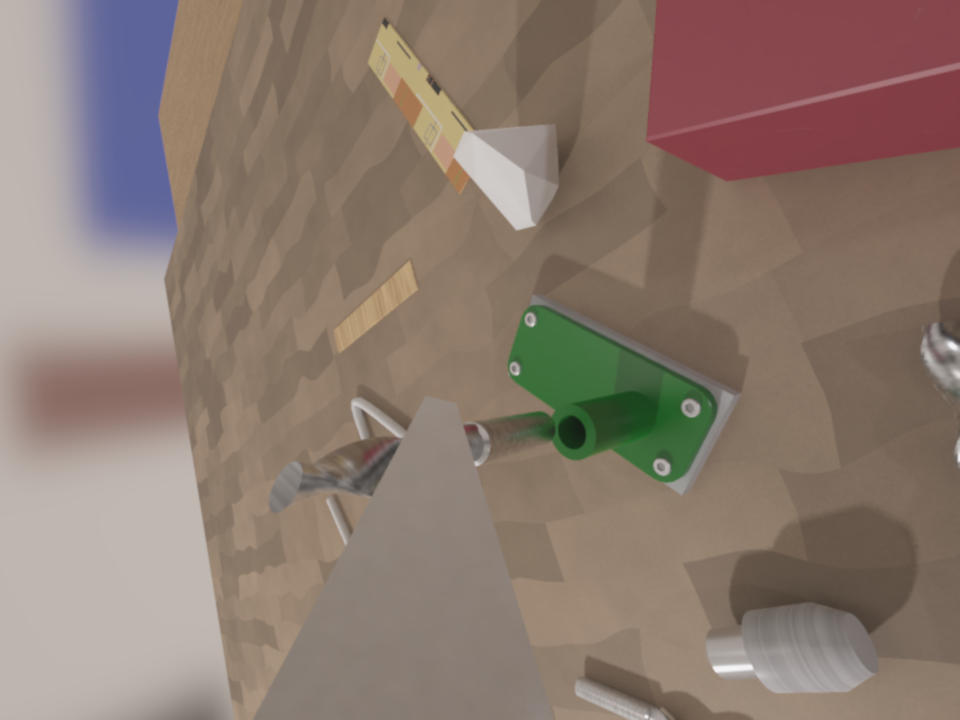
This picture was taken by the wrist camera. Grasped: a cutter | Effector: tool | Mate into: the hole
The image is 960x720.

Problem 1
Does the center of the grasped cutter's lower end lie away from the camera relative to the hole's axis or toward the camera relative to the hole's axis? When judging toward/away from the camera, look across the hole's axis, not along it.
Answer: Away
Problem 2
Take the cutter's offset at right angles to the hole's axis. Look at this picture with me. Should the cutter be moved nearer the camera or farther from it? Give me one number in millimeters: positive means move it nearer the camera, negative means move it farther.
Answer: +2.3 mm
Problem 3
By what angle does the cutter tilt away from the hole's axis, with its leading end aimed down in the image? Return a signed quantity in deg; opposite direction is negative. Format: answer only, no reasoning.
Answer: 0.2
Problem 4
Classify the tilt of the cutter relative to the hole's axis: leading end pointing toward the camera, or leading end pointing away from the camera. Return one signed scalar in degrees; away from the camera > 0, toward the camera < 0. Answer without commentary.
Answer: 15.9
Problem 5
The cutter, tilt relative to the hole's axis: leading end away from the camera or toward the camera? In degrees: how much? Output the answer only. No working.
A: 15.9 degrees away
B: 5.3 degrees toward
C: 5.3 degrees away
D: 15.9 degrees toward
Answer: A
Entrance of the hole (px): [571, 432]
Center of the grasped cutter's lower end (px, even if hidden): [541, 427]
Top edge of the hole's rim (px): [566, 415]
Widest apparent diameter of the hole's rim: 35 px
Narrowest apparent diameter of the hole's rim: 27 px
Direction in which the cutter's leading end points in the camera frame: [0.53, 0.02, 0.85]
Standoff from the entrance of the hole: 8.1 mm
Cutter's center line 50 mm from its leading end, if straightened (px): [356, 474]
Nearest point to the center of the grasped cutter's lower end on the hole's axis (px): [551, 438]
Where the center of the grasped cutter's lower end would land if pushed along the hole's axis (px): [561, 422]
